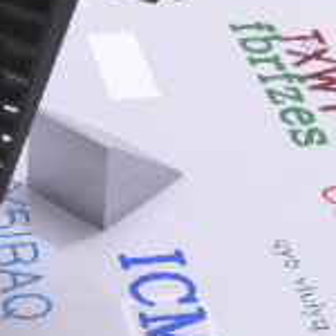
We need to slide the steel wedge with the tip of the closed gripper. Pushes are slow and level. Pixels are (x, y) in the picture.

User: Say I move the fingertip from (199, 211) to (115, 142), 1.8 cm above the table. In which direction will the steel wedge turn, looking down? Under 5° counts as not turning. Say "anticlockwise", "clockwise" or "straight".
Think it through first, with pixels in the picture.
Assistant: In the picture, it goes mostly left.
The center of mass is at (95, 162). Projected to the push's height, it's at (95, 155).
The push's line passes above the center of mass.
Pushing left, above the center of mass, turns it counterclockwise.
Answer: anticlockwise
